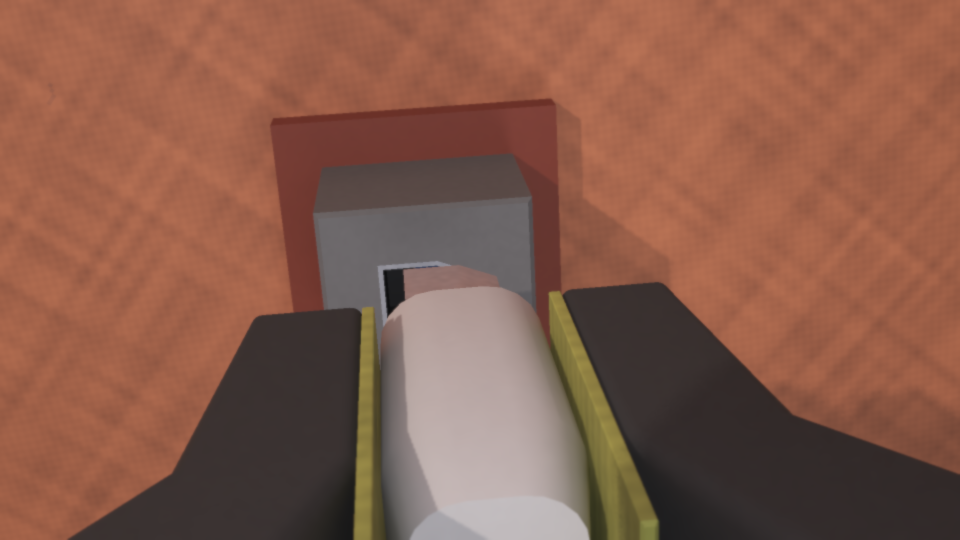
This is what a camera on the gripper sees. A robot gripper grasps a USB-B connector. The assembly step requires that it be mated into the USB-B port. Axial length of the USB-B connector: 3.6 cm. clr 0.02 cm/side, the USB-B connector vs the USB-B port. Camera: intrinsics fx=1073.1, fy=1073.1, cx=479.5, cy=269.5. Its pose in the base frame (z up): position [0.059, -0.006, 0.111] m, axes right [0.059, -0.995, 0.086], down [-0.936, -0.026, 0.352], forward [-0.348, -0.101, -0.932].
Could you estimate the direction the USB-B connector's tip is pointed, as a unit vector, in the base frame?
[0.00, 0.00, -1.00]
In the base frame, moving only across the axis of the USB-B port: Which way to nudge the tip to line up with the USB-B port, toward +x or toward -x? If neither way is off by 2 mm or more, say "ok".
-x
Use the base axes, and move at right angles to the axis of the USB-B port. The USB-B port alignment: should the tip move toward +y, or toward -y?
+y
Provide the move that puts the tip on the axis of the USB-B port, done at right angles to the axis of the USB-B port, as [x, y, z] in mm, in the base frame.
[-3.0, 1.3, 0.0]
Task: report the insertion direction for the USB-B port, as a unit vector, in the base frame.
[0.00, 0.00, -1.00]
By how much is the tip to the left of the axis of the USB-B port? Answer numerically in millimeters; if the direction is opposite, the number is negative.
-1.8
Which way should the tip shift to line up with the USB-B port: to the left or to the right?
Left
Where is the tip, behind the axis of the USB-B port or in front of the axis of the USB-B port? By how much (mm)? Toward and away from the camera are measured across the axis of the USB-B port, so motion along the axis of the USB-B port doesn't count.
In front, 2.8 mm
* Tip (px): (452, 311)
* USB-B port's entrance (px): (431, 311)
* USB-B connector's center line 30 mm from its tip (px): (488, 526)
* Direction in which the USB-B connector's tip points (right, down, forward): [-0.09, -0.35, 0.93]
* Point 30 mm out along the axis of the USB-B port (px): (452, 501)
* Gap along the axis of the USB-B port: 7.1 mm
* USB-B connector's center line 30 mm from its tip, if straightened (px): (487, 526)
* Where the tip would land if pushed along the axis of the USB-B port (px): (447, 279)
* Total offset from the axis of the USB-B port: 3.3 mm
